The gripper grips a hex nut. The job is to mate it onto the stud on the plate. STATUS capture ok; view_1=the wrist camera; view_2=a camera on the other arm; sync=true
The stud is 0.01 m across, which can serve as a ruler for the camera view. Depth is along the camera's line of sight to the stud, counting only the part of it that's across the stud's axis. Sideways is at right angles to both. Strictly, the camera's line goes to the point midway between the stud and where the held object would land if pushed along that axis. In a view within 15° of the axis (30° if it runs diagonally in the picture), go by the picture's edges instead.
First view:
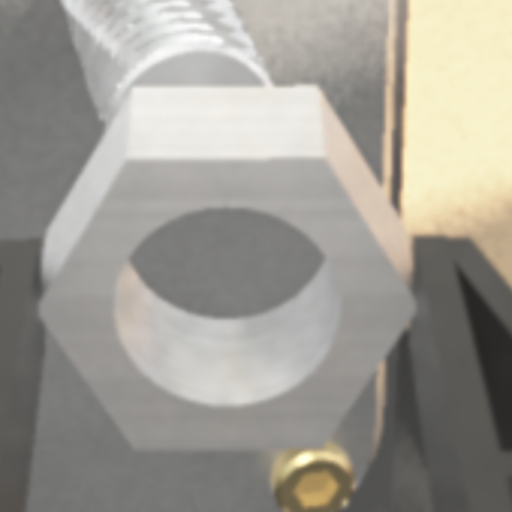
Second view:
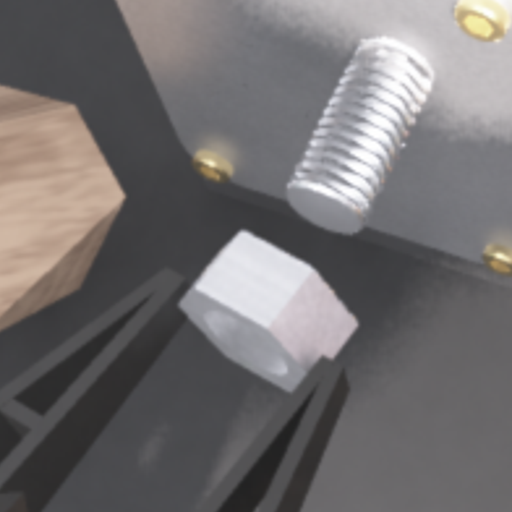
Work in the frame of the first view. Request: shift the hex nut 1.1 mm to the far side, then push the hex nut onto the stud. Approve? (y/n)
No. That move goes the wrong way. Swing the hex nut's back end 9° right and 6° to the far side, pivoting on its leading end. Shift the hex nut 1.1 mm to the near side. Then slide it straight on.
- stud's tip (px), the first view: (193, 124)
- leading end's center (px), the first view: (226, 227)
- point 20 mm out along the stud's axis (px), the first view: (269, 313)
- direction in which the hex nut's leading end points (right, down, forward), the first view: [0.00, -0.40, 0.92]
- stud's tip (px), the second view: (323, 210)
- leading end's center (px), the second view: (290, 285)
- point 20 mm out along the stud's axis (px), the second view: (249, 361)
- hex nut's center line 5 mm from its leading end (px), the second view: (264, 318)
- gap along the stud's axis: 9.6 mm
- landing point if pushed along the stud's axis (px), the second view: (325, 215)
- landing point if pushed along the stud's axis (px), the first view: (193, 143)
